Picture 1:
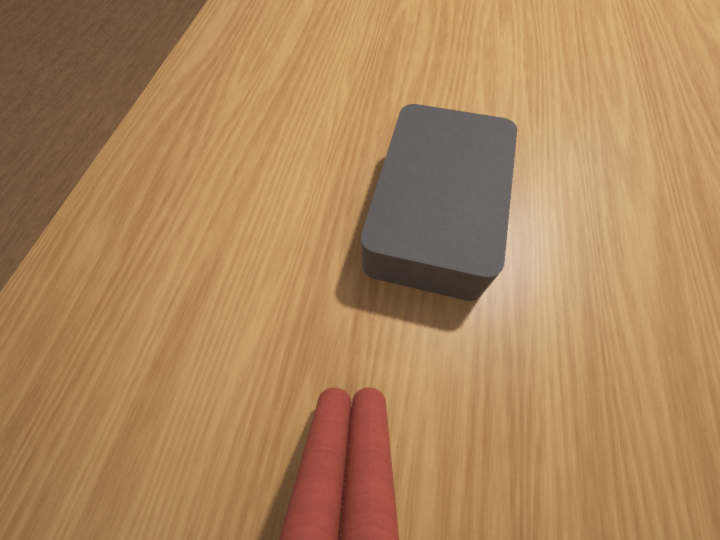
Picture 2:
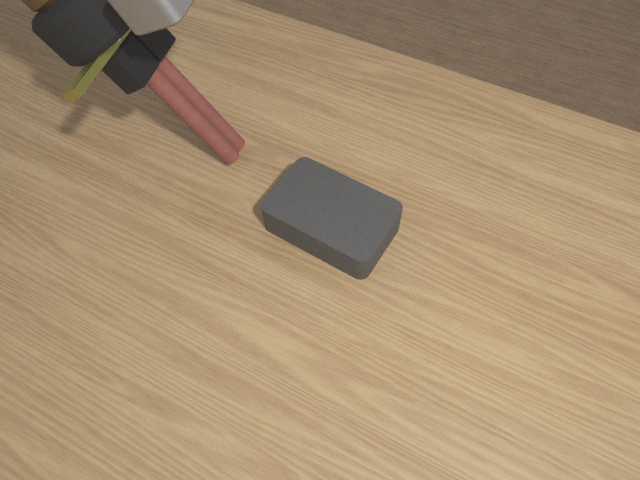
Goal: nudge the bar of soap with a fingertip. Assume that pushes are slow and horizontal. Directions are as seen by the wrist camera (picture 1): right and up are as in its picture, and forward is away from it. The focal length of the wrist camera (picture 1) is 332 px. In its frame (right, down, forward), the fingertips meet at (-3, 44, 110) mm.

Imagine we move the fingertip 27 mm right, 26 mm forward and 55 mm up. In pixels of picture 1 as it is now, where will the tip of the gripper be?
(419, 243)

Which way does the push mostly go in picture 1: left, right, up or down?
up

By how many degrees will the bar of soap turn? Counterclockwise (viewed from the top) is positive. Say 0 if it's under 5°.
0

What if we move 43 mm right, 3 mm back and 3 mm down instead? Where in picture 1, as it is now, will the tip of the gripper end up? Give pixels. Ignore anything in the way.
(484, 414)
